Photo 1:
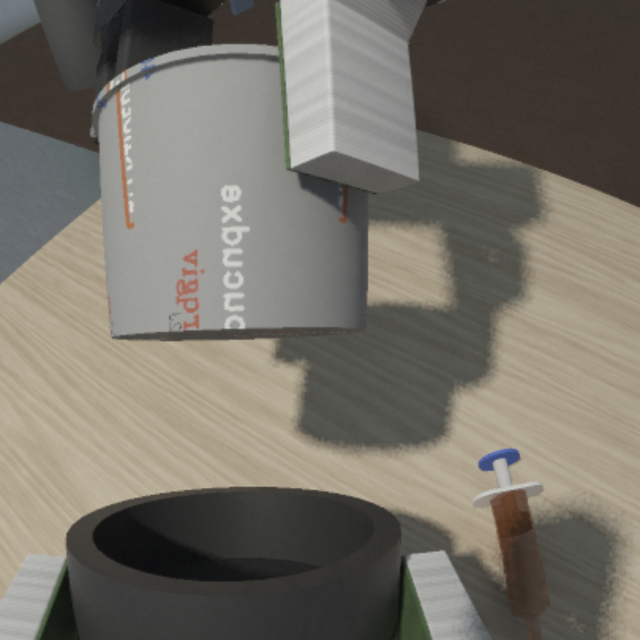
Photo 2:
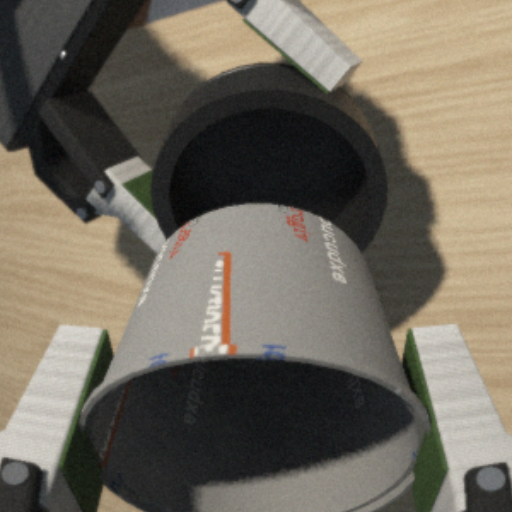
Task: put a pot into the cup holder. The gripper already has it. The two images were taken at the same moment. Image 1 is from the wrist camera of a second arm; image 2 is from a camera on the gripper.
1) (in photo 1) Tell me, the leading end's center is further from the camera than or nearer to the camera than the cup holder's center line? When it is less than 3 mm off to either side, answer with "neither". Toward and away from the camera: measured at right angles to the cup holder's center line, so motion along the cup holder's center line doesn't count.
neither
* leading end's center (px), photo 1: (238, 335)
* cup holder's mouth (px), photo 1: (232, 525)
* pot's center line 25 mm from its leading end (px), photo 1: (235, 222)
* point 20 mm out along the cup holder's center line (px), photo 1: (229, 438)
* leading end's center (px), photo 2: (260, 296)
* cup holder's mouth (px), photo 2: (269, 201)
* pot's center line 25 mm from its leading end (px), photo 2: (257, 370)
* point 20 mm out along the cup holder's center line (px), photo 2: (268, 238)
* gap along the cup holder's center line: 42 mm
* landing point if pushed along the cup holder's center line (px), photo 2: (262, 206)
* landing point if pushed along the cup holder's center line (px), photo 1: (244, 526)
